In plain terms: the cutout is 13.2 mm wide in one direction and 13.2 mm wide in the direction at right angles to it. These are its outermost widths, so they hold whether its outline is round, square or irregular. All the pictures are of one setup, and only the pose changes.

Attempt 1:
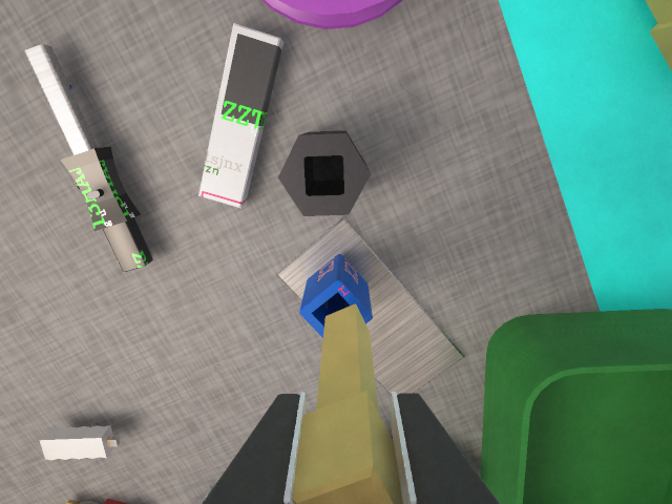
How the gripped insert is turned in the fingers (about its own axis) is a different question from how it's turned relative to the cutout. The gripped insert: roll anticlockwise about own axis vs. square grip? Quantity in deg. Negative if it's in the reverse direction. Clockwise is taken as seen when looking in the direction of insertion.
24
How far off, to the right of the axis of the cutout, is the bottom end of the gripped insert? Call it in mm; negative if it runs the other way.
4.2
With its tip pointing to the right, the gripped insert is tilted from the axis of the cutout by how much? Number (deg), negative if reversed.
0
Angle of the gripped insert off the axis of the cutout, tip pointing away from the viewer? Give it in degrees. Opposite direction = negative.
0
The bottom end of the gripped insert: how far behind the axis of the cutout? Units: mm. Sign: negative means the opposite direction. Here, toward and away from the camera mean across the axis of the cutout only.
-1.9
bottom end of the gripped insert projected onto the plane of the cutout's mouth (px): [347, 310]

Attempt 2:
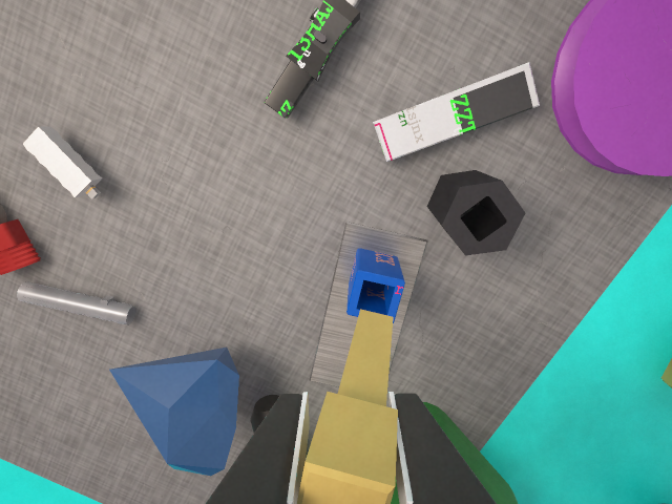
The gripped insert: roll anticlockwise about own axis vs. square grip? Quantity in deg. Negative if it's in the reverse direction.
-12
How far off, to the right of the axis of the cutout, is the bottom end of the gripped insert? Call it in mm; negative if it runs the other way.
-1.7
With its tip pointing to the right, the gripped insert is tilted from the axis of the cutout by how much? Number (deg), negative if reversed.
6
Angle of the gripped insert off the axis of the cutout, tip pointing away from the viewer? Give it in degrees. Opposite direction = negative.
2
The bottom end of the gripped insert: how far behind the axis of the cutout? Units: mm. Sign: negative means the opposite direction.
-0.7
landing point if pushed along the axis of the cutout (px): [371, 296]

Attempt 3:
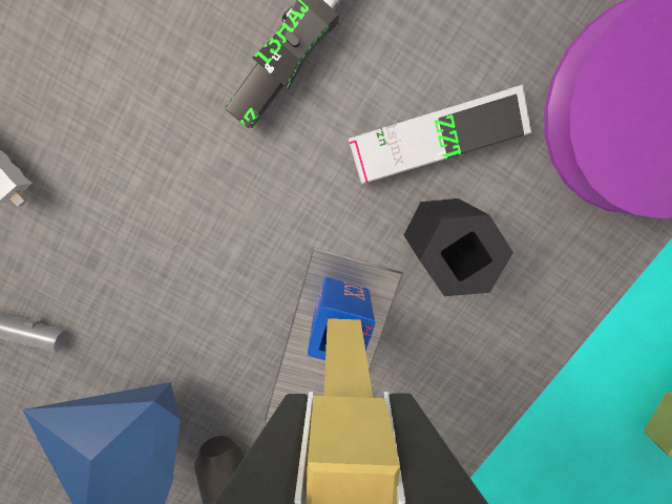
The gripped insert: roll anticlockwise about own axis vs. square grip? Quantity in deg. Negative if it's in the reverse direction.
-4
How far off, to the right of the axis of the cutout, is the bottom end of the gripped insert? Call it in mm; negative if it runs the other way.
0.8
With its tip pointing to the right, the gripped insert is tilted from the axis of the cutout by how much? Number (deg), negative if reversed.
-1
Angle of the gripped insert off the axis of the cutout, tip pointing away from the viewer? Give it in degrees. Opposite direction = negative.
3
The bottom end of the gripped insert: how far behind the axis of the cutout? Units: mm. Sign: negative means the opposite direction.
-3.1
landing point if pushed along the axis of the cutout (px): [343, 330]

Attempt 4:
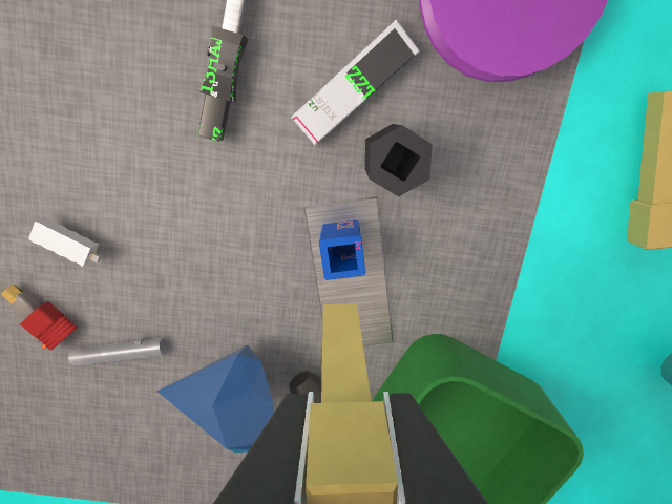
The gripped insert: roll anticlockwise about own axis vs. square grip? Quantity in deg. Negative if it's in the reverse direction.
0
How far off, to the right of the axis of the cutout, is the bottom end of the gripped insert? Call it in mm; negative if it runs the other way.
-1.0
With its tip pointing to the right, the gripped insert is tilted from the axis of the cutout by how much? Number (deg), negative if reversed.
-2
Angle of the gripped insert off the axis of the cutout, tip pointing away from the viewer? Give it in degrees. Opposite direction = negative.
-2
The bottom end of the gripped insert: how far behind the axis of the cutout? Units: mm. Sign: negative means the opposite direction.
2.5
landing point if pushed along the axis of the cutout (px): [340, 263]

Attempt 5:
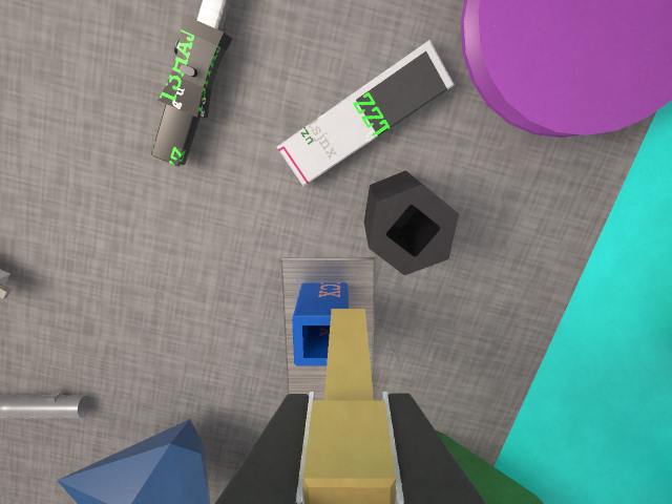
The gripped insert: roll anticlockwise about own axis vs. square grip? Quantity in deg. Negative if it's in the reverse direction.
0
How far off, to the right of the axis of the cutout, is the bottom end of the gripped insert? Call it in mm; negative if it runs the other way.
9.5
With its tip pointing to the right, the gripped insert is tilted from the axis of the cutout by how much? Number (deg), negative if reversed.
0
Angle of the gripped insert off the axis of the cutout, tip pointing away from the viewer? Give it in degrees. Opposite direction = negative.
0
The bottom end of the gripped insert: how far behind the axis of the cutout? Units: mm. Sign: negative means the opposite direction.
-9.4
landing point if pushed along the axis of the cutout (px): [348, 319]

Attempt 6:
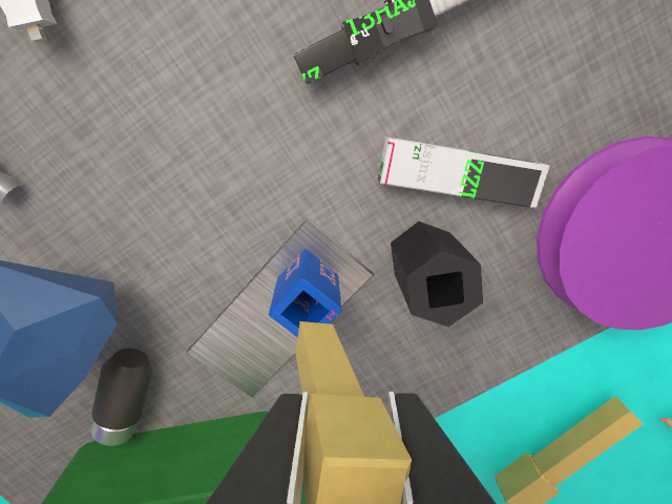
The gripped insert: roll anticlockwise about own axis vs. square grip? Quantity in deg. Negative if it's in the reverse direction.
-10
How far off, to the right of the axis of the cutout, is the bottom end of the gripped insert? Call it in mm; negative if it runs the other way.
3.7
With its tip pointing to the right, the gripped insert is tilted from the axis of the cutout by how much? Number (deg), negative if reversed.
-7
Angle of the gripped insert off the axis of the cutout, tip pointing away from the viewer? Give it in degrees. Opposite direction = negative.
9
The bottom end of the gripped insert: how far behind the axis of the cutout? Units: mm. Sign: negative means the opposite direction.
3.1
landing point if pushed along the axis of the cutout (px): [314, 320]

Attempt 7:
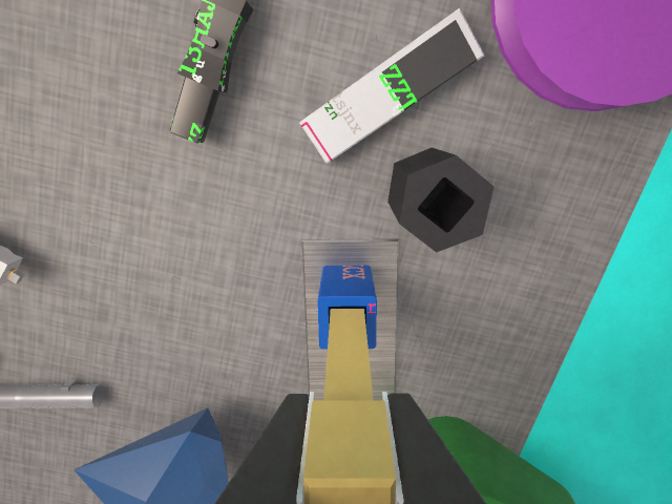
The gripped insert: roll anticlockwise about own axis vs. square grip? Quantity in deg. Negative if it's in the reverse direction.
0
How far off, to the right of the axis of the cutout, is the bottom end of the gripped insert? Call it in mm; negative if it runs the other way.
0.0
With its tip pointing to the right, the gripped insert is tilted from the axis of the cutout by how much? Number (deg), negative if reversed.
0
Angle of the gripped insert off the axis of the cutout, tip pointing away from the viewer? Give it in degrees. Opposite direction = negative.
0
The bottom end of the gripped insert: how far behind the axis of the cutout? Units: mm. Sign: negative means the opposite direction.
0.0
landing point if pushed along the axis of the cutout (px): [347, 323]

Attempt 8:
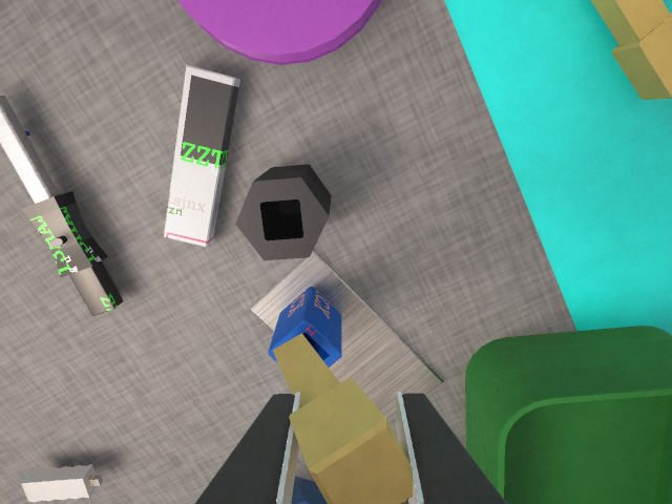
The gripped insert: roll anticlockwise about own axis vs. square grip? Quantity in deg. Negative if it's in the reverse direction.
26
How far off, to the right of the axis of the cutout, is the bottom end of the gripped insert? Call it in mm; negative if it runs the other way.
-3.5
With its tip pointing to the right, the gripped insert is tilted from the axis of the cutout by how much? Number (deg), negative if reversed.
-13
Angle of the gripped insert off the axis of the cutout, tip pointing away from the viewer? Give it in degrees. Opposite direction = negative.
16
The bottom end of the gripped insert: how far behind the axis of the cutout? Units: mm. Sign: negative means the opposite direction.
-4.1
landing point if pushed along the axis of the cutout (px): [297, 343]
